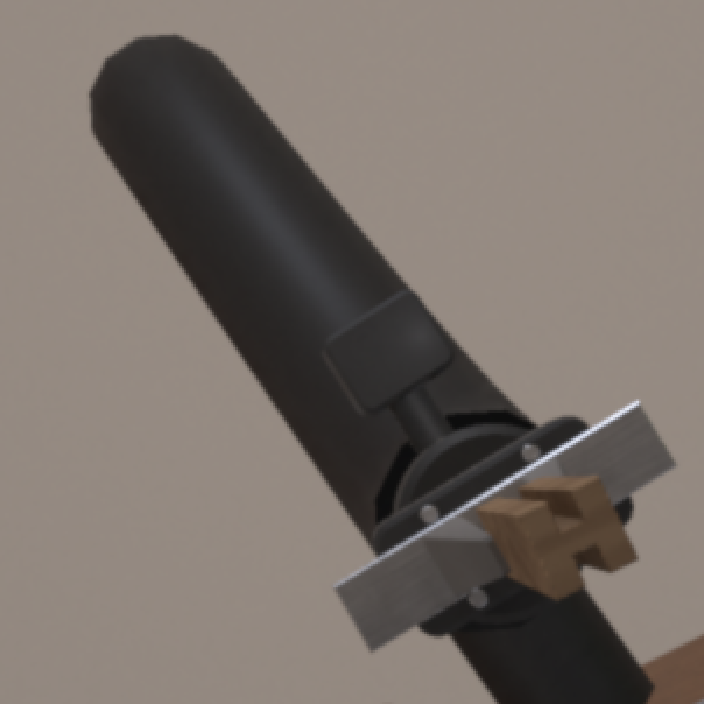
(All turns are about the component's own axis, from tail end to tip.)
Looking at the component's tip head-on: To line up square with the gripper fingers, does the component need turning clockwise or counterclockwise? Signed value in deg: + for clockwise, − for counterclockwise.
-5
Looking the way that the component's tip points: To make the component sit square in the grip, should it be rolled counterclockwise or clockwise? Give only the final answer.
clockwise
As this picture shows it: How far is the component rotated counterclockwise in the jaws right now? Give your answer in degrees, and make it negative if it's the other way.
-5
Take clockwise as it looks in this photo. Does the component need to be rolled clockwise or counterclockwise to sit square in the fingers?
counterclockwise
